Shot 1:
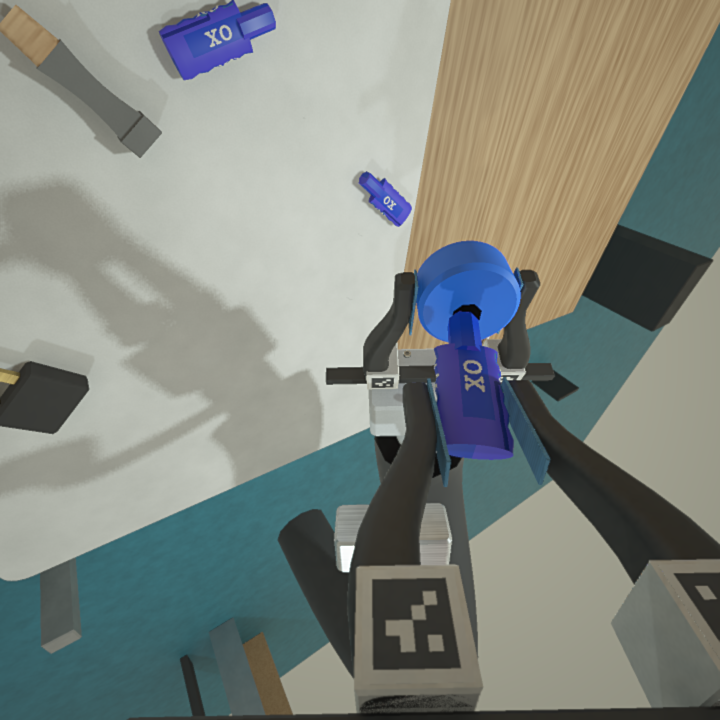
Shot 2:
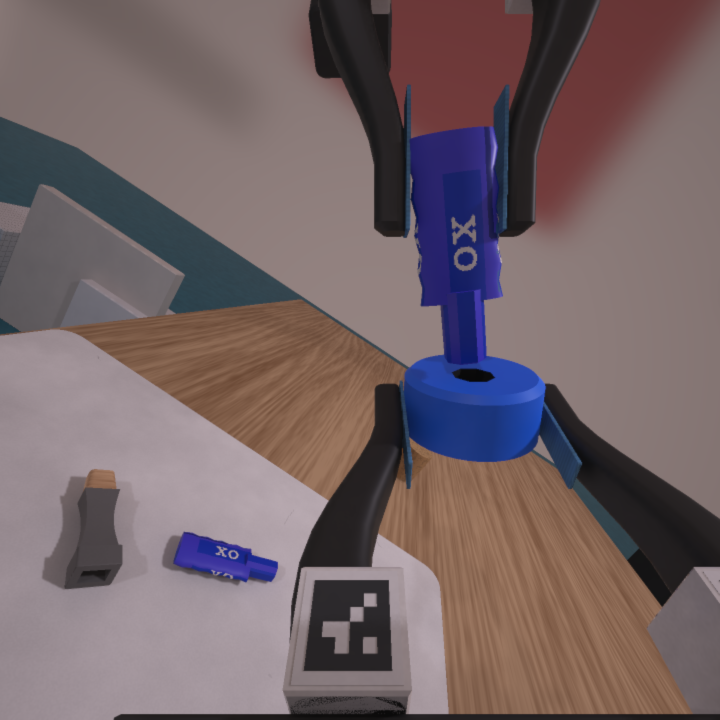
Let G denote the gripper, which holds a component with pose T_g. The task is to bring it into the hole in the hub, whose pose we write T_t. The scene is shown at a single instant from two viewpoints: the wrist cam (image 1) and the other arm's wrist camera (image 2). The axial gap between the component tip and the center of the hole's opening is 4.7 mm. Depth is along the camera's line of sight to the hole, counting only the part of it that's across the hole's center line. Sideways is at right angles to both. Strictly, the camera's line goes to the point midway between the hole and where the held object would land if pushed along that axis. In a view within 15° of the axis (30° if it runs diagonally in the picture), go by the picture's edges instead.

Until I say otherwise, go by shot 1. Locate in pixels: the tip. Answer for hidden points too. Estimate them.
(462, 322)
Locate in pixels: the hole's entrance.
(466, 315)
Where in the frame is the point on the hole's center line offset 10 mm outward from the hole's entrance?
(471, 332)
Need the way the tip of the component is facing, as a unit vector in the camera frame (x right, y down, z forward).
[0.11, -0.68, 0.72]
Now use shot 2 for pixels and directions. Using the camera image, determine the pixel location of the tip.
(465, 358)
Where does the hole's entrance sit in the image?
(473, 374)
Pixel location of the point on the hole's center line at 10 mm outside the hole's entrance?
(475, 341)
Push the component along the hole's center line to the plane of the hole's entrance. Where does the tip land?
(464, 374)
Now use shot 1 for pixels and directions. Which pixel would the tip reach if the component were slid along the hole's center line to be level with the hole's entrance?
(460, 315)
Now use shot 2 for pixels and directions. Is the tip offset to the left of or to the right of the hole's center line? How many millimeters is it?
2.5 mm left
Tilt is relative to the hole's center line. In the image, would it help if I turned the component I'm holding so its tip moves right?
No
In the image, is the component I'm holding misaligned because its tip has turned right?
Yes
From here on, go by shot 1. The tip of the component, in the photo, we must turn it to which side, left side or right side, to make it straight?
left
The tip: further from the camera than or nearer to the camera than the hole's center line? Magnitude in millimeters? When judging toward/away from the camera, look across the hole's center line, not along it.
1.3 mm nearer
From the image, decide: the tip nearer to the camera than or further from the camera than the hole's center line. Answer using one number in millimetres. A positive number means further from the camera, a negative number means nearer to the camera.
-1.3
